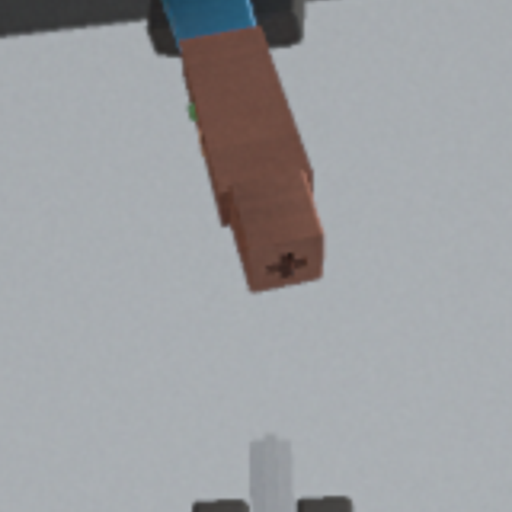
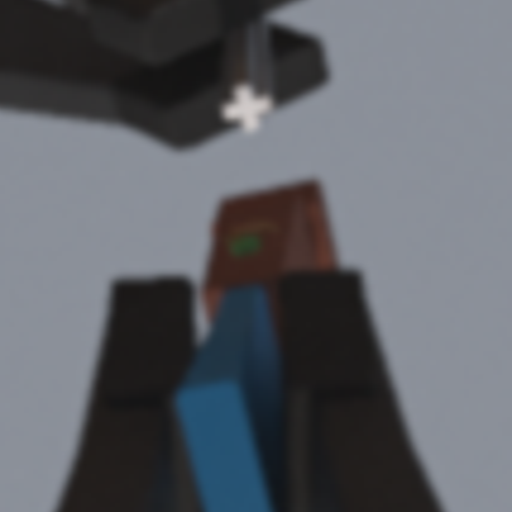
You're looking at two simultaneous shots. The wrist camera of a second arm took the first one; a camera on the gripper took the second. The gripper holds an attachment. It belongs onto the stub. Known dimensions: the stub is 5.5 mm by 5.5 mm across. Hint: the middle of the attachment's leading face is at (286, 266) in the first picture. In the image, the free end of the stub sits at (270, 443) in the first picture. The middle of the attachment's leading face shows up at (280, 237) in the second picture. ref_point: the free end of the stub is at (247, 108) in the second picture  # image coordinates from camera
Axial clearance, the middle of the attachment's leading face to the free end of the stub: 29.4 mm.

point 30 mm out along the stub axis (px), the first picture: (264, 251)
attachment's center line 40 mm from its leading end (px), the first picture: (220, 49)
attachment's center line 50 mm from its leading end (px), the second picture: (248, 389)
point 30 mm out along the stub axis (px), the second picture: (248, 219)
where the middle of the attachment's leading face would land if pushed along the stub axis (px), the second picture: (275, 127)
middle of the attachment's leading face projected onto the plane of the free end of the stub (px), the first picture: (294, 452)
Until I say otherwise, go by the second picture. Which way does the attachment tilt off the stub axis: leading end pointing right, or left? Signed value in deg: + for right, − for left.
4
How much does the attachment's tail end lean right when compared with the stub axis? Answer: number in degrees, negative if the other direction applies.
-4
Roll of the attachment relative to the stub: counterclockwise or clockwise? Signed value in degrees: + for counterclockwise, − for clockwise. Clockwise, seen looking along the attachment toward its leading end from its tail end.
0
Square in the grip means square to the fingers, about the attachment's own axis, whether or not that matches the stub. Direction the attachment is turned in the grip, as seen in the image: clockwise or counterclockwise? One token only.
counterclockwise
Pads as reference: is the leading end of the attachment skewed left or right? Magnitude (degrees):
right, 5 degrees
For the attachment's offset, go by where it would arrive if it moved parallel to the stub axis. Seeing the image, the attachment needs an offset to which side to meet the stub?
The left
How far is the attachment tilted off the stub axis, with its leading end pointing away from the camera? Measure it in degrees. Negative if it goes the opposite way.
12
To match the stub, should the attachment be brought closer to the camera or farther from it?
Closer
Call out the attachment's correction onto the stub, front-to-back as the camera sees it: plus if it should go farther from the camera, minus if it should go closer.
-2.5 mm
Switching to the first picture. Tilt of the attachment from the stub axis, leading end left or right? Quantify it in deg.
right, 13 degrees
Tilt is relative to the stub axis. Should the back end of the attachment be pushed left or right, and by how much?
Right, 13°
